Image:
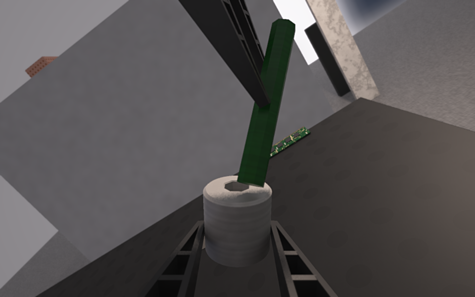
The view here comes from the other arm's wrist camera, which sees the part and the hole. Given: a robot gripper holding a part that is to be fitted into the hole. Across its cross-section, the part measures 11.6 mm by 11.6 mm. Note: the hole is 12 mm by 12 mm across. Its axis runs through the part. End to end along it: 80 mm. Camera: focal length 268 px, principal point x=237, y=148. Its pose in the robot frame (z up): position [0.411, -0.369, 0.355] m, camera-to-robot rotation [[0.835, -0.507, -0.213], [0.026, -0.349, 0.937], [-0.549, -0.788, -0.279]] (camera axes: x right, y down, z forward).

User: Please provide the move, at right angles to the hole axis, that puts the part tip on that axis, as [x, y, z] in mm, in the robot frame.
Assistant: [-5.7, 11.1, 2.8]

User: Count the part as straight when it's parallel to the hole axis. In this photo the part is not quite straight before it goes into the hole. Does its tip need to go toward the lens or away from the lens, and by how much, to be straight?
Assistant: Away from the lens, 28°

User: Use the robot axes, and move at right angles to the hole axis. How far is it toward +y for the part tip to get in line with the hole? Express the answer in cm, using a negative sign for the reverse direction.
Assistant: 1.11

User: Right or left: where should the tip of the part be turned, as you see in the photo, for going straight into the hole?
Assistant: right

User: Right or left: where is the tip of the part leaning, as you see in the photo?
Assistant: left

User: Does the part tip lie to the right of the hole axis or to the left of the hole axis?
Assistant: Right

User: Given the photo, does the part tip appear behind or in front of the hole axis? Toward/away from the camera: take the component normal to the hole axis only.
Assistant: In front

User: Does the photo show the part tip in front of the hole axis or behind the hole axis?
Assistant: In front

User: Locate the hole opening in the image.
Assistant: x=236, y=185

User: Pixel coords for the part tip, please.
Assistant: x=250, y=184

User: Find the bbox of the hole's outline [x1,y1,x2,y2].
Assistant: [224, 180, 249, 190]

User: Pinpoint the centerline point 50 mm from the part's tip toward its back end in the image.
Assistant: x=272, y=82

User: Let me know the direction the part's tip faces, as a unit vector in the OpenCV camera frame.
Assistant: [-0.22, 0.96, -0.19]

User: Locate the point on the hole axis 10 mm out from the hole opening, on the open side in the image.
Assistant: x=236, y=166

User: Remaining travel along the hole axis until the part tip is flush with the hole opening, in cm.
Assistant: 0.56 cm

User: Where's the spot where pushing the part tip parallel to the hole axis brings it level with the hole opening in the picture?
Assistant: x=250, y=195

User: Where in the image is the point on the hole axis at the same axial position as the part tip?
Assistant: x=236, y=174
